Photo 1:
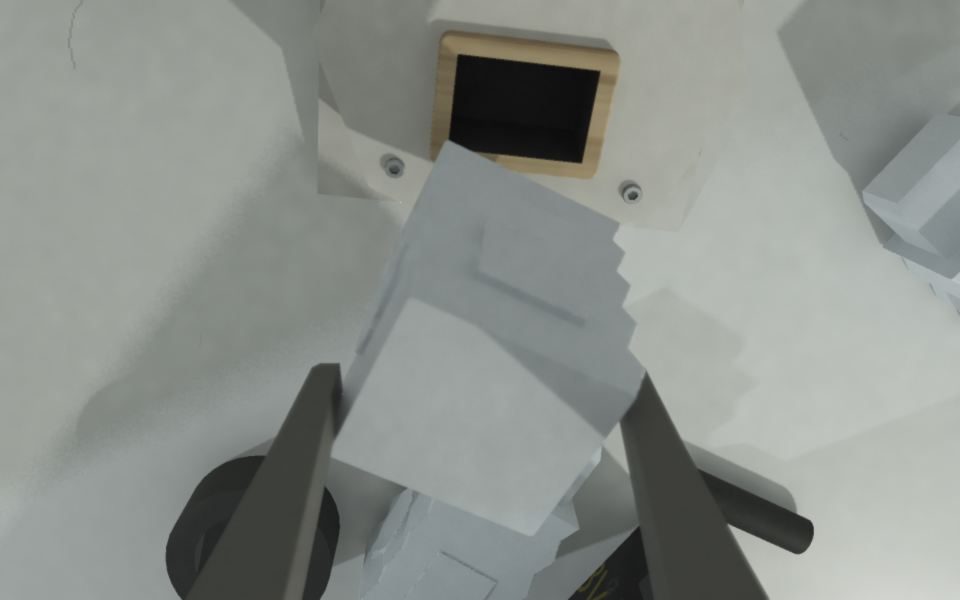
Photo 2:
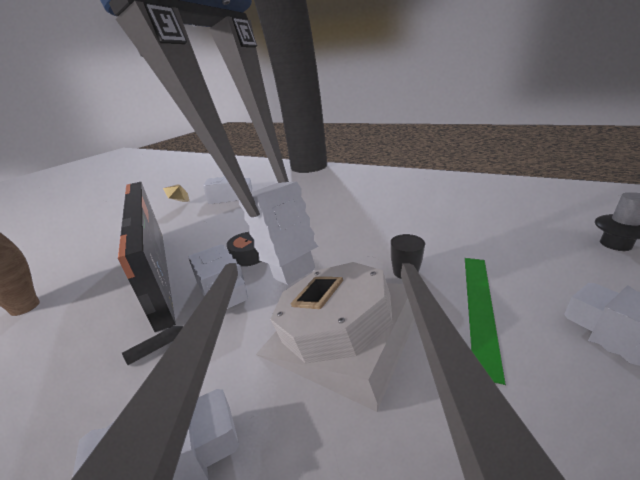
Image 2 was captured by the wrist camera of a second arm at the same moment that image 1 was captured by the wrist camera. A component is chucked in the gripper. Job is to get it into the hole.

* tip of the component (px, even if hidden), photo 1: (501, 210)
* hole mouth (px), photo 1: (522, 110)
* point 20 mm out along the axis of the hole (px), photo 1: (526, 149)
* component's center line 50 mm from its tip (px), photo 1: (485, 346)
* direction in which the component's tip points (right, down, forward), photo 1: [0.07, -0.51, 0.85]
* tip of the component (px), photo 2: (295, 275)
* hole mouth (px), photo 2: (316, 290)
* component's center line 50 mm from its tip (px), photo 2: (275, 215)
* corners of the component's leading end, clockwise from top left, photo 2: (276, 280), (301, 266), (314, 270), (288, 285)
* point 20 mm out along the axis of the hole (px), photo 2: (307, 267)
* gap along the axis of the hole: 11.8 mm
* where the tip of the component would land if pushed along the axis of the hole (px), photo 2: (300, 287)
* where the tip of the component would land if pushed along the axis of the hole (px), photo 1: (500, 185)

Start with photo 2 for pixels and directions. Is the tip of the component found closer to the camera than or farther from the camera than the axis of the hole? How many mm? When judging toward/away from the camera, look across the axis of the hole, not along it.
farther, 14.0 mm

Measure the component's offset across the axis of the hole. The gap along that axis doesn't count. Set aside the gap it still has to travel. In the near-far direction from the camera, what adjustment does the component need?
Move it nearer the camera.

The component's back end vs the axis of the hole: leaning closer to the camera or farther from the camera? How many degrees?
farther, 2 degrees

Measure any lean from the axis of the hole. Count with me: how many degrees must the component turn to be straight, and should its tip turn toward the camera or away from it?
2 degrees, away from the camera.

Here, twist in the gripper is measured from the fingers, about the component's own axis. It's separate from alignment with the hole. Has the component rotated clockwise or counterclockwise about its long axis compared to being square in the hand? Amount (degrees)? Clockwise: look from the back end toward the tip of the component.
clockwise, 25 degrees

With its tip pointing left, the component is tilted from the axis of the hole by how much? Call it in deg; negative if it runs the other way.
5

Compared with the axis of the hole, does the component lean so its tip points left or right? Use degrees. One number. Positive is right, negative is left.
-5

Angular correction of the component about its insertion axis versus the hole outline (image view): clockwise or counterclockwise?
counterclockwise

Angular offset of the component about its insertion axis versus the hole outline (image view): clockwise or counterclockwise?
clockwise

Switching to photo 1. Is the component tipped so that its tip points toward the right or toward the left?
Its tip points toward the right.

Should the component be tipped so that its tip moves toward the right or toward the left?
Its tip should move toward the left.

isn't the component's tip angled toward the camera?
no

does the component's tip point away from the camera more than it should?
yes
